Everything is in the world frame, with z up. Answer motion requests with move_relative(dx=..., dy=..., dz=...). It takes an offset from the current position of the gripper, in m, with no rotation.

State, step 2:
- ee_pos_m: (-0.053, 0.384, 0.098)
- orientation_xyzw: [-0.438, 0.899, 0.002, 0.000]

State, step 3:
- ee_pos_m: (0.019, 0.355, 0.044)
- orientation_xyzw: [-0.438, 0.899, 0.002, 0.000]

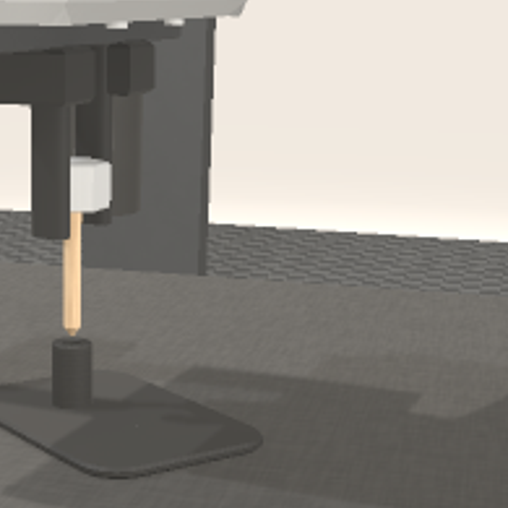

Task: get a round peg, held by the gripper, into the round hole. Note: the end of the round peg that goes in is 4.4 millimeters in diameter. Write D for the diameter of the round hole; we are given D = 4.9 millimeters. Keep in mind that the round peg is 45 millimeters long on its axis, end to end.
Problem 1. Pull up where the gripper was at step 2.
(-0.053, 0.384, 0.098)
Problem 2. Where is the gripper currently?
(0.019, 0.355, 0.044)
